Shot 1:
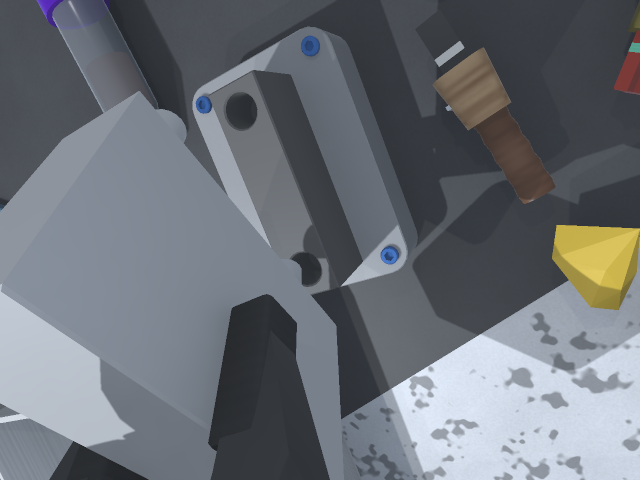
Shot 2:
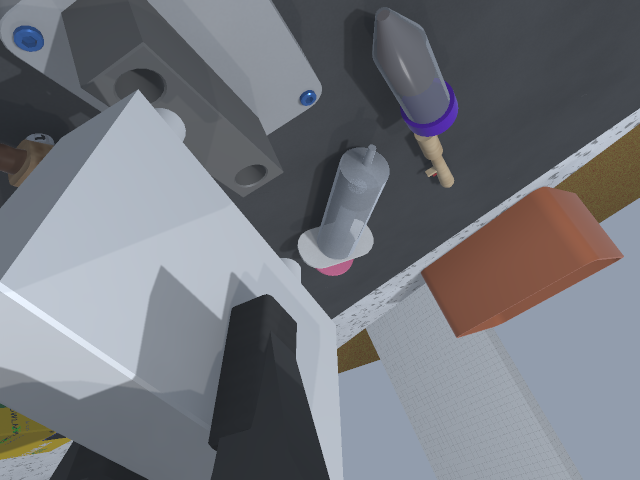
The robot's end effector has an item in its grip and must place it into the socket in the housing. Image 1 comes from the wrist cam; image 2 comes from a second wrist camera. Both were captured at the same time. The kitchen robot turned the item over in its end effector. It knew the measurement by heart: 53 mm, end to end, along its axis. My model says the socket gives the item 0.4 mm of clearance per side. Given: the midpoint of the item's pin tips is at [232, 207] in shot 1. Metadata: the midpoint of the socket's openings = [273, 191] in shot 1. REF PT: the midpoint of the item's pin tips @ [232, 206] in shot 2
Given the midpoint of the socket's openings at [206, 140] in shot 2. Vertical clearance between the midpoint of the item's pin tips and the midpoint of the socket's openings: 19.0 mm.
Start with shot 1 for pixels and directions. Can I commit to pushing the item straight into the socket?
Not yet. Tilt the item's tail end 30.4° up in the image and 11.3° away from the camera, pivoting on its leading end. Then slide it straight in.
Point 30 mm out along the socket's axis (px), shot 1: [202, 219]
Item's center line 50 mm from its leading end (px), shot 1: [183, 431]
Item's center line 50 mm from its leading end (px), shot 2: [182, 430]
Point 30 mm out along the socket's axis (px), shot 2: [248, 249]
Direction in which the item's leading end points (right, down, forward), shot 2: [-0.01, -0.65, 0.76]
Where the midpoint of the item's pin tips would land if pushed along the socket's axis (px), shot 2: [206, 140]
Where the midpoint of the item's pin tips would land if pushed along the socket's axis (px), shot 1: [273, 191]
